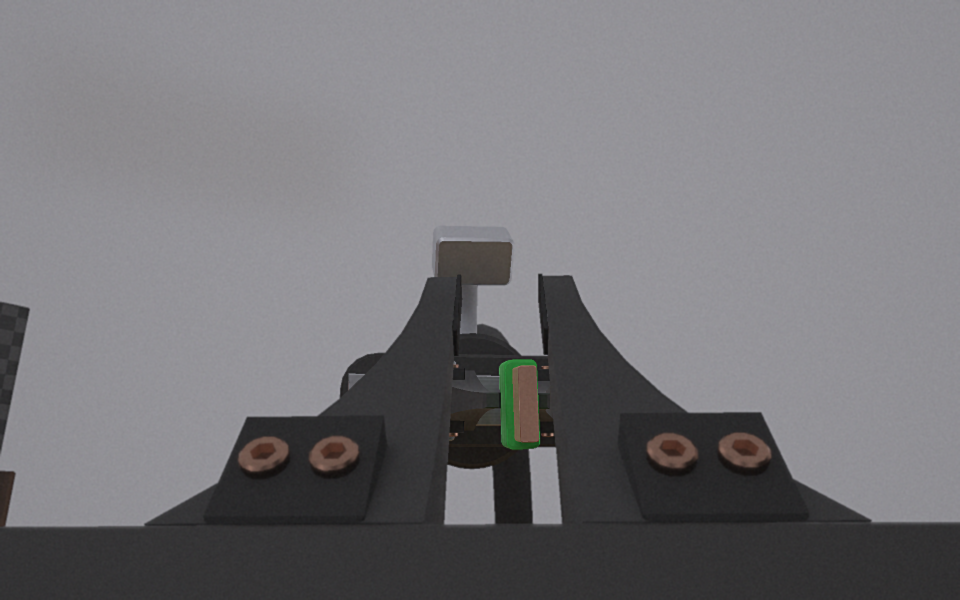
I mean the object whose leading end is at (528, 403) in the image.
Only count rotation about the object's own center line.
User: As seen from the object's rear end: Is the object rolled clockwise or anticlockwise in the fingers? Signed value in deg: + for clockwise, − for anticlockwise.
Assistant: 2
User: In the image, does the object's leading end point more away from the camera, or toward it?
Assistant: toward
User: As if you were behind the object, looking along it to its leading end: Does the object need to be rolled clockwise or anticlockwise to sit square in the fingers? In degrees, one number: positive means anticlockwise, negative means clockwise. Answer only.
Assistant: 2
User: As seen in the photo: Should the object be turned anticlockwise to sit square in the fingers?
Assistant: no
